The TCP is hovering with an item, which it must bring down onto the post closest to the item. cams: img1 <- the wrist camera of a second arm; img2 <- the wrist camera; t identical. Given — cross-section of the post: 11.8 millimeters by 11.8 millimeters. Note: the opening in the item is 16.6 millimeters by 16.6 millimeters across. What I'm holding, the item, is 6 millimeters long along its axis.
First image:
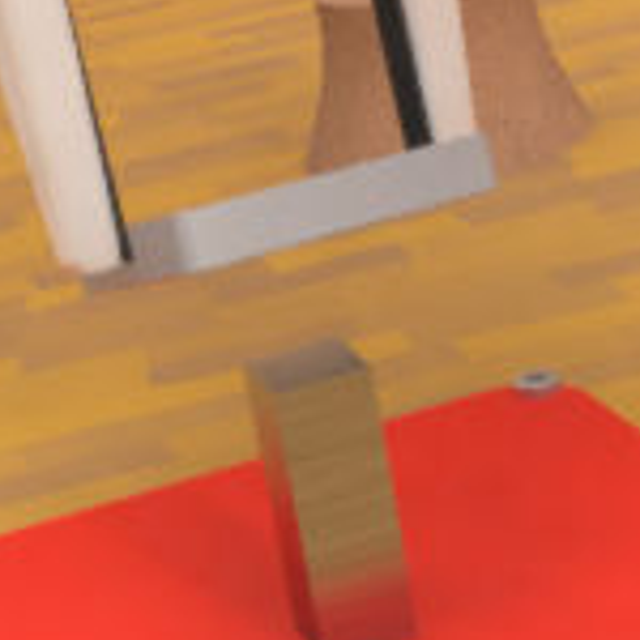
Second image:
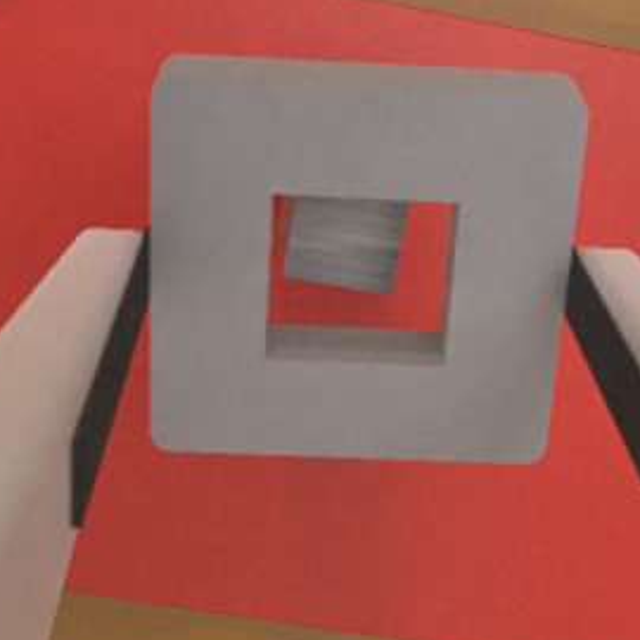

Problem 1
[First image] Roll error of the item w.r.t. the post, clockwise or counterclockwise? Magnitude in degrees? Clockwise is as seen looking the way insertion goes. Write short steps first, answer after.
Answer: Across its leading end, its midline runs from [131, 287] to [429, 204]
Matched to the post, that would run from [125, 289] to [438, 202]
So it's rolled about 9° counterclockwise
Answer: 9° counterclockwise
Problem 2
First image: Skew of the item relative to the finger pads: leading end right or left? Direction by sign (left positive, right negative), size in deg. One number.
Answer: 1
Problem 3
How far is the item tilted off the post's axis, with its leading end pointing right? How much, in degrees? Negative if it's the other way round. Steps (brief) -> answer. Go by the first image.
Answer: Leading end at [284, 244]
10 mm back along its center line: [261, 158]
If it were straight, that would be at [268, 160]
The difference has a component of 6.9 px left
At about 9.02 px/mm, that's 6.9 / 9.02 = 0.8 mm
Its rear end leans asin(0.8 / 10) = 5° that way, so its leading end points right
Answer: 5
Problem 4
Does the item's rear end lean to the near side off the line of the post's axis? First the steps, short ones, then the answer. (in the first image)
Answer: If it were straight, the item would be seen about 72° from end-on
It's seen about 89° from end-on
Its rear end leans 89 - 72 = 17° to the far side, so its leading end points to the near side
Answer: No
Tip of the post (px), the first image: [305, 365]
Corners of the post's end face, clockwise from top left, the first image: [242, 363], [336, 336], [371, 366], [273, 394]
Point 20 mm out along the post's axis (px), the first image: [274, 200]
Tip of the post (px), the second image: [347, 231]
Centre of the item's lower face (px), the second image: [358, 250]
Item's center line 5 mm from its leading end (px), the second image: [359, 275]
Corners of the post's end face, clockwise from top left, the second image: [303, 166], [413, 187], [391, 295], [282, 275]
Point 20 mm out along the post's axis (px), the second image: [362, 265]
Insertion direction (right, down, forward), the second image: [-0.09, -0.09, 0.99]
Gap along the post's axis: 14.8 mm
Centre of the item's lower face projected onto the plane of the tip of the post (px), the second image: [348, 227]
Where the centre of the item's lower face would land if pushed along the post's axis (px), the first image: [307, 366]
